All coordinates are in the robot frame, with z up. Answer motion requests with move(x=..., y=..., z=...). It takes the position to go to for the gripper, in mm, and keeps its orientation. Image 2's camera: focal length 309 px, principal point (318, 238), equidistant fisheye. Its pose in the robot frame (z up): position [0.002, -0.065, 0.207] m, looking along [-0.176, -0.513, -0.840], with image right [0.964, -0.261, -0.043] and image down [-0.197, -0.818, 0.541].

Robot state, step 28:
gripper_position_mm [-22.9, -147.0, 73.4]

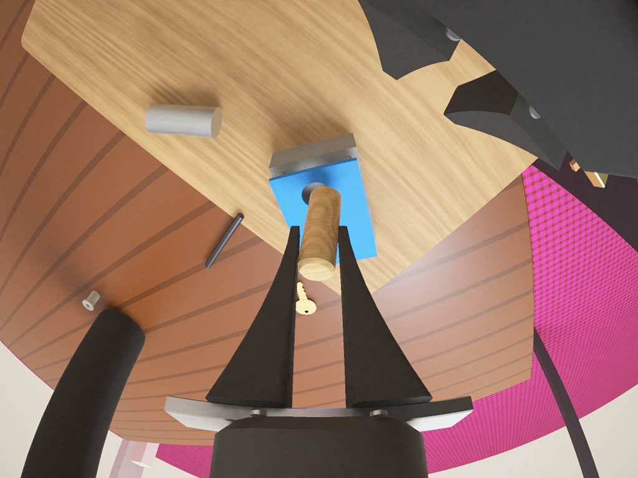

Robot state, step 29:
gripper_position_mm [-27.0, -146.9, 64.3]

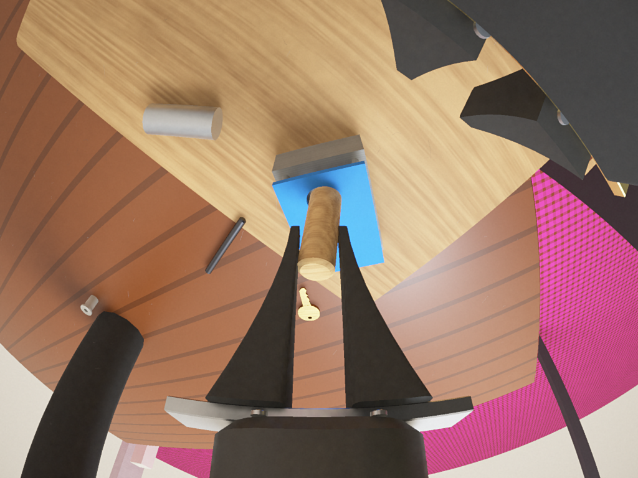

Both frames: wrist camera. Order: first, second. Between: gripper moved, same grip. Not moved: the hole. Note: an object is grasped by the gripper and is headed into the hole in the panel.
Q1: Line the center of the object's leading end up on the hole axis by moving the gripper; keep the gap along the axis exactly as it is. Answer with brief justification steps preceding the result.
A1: Now at [-27.0, -146.9, 64.3]
Move by [-3.2, -3.0, -0.5]
x: -27.0 - 3.2 = -30.2
y: -146.9 - 3.0 = -149.9
z: 64.3 - 0.5 = 63.8
=> move(x=-30.2, y=-149.9, z=63.8)
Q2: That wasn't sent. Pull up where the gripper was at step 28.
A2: [-22.9, -147.0, 73.4]
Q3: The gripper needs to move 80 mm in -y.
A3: move(x=-27.0, y=-226.9, z=64.3)
